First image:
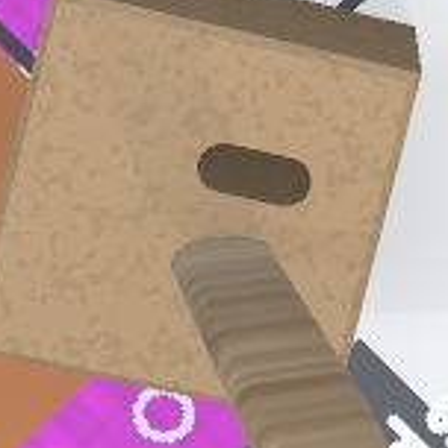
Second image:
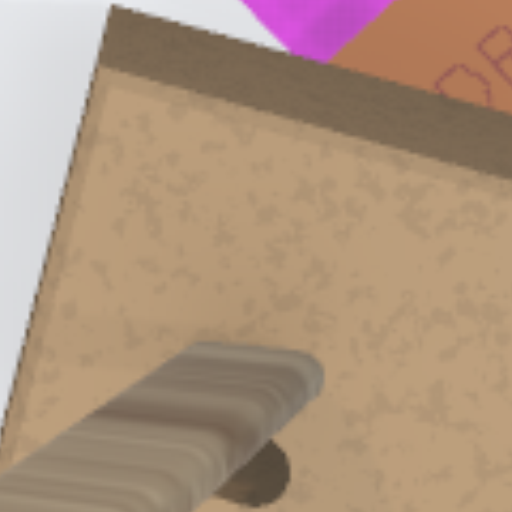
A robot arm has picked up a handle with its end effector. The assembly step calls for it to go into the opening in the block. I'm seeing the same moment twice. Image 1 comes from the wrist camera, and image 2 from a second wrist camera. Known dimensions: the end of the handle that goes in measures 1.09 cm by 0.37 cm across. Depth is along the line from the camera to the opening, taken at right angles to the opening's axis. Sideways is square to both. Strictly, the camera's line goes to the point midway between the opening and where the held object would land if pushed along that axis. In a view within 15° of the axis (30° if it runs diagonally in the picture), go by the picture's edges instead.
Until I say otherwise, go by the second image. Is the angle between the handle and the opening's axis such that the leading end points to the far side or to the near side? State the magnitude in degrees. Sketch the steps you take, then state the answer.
Leading end at (264, 360)
30 mm back along its center line: (158, 445)
If it were straight, that would be at (285, 489)
The difference has a component of 45.1 px to the near side
At about 15.57 px/mm, that's 45.1 / 15.57 = 2.9 mm
Its rear end leans asin(2.9 / 30) = 6° that way, so its leading end points to the far side
=> far side, 6 degrees

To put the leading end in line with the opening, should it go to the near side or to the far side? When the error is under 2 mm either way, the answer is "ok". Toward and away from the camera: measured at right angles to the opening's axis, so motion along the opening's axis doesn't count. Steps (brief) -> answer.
The second image: leading end at (264, 360), opening at (207, 456)
The first image: leading end at (215, 246), opening at (254, 174)
Let g be the gap along the axis, d the offset away from the second image's camera, and s the offset to the right in the second image
s ≈ 5.2 mm
In the second image it looks -7.0 mm out along the axis: 0.3 g + 0.95 d - 0.04 s = -7.0
In the first image it looks 9.0 mm out along the axis: 0.24 g - 0.87 d + 0.43 s = 9.0
Solving: g = 1.1 mm, d = -7.5 mm
=> far side

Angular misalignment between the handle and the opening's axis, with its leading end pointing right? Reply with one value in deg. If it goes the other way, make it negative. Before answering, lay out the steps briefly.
Leading end at (264, 360)
30 mm back along its center line: (158, 445)
If it were straight, that would be at (285, 489)
The difference has a component of 122.5 px left
At about 15.58 px/mm, that's 122.5 / 15.58 = 7.9 mm
Its rear end leans asin(7.9 / 30) = 15° that way, so its leading end points right
=> 15

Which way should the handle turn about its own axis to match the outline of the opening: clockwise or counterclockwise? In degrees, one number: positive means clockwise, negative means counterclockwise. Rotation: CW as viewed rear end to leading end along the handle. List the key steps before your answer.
Across its leading end, its midline runs from (264, 375) to (264, 346)
Matched to the opening, that would run from (261, 374) to (268, 347)
So it's rolled about 14° counterclockwise
=> 14

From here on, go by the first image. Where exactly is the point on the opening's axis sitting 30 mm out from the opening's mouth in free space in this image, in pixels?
(228, 247)

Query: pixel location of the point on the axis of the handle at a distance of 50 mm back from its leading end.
(317, 440)

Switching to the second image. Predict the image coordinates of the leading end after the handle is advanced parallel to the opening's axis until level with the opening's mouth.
(264, 357)

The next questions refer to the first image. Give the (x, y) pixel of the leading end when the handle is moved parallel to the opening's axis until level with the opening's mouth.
(216, 244)
